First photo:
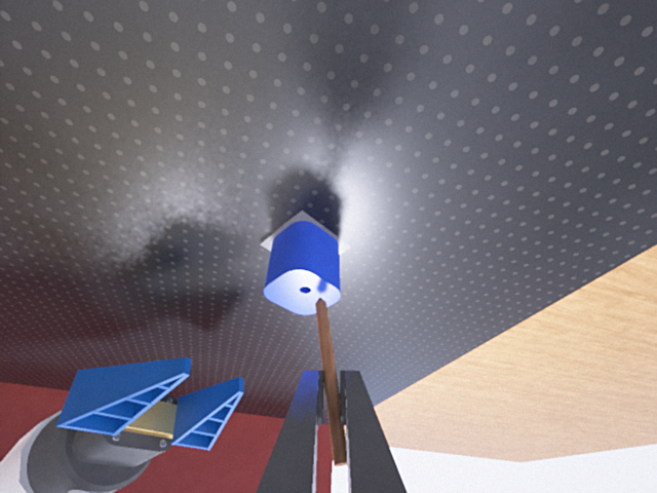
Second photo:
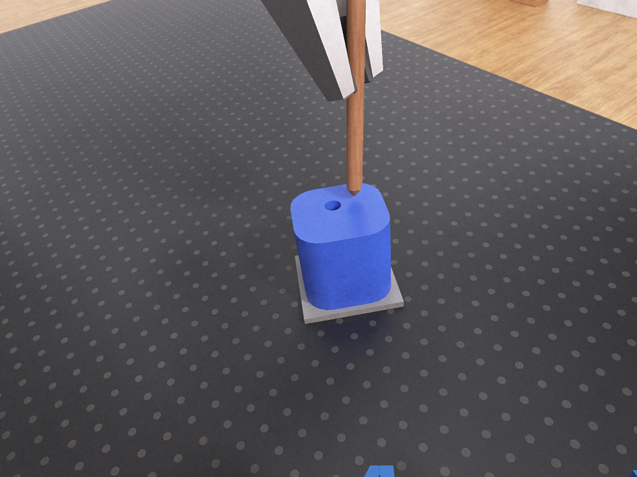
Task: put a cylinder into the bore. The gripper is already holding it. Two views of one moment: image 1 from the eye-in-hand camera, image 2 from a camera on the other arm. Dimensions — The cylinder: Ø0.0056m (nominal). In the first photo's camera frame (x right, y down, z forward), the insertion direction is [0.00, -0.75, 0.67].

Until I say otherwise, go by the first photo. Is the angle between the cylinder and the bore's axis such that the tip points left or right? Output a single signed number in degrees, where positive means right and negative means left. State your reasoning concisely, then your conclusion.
Tip at (320, 297)
50 mm back along its center line: (333, 404)
If it were straight, that would be at (316, 405)
The difference has a component of 16.8 px right
At about 2.57 px/mm, that's 16.8 / 2.57 = 6.5 mm
Its rear end leans asin(6.5 / 50) = 7° that way, so its tip points left
So: -7

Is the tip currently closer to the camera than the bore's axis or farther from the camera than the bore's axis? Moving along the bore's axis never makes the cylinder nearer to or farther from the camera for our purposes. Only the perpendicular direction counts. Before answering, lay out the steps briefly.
The first photo: tip at (320, 297), bore at (305, 290)
The second photo: tip at (354, 195), bore at (332, 205)
Let g be the gap along the axis, d the offset away from the first photo's camera, and s the offset to the right in the first photo
s ≈ 7.4 mm
In the first photo it looks 3.5 mm out along the axis: 0.81 g + 0.58 d - 0.02 s = 3.5
In the second photo it looks 2.7 mm out along the axis: 0.8 g - 0.41 d + 0.43 s = 2.7
Solving: g = 1.5 mm, d = 4.2 mm
So: farther

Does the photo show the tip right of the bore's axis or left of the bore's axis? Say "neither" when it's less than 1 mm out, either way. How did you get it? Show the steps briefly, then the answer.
Tip at (320, 297), bore at (305, 290)
Gap along the axis ≈ 1.5 mm
Pushed straight in, it lands at (320, 295)
Its miss has a component of 15.0 px right
Scale that way ≈ 2.05 px/mm
Offset = 15.0 / 2.05 = 7.3 mm
So: right
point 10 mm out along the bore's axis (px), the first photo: (304, 307)
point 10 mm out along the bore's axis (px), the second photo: (330, 182)
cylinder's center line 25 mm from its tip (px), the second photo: (354, 128)
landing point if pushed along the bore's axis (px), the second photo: (354, 198)

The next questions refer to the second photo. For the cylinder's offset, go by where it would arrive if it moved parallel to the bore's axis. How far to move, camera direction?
2.8 mm toward the camera.

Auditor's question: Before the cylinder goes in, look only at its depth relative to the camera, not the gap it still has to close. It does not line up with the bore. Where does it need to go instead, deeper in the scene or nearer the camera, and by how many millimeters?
Nearer the camera, 2.8 mm
